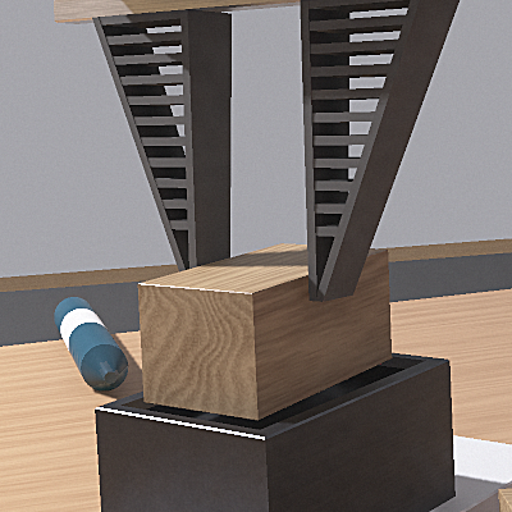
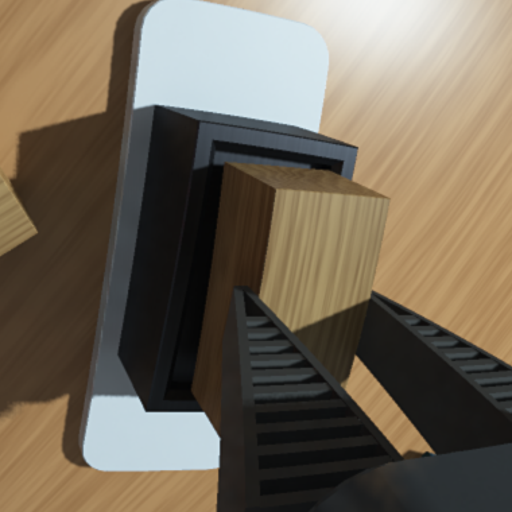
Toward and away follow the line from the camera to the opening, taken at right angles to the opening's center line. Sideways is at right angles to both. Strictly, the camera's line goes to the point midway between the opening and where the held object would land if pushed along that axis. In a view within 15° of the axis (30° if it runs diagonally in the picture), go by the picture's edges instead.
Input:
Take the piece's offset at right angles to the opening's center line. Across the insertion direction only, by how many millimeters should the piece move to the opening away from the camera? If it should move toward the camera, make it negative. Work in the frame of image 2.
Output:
-1.1 mm
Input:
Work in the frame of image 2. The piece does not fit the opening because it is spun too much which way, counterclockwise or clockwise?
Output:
counterclockwise
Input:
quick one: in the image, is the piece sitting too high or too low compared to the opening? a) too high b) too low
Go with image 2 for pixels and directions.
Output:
a
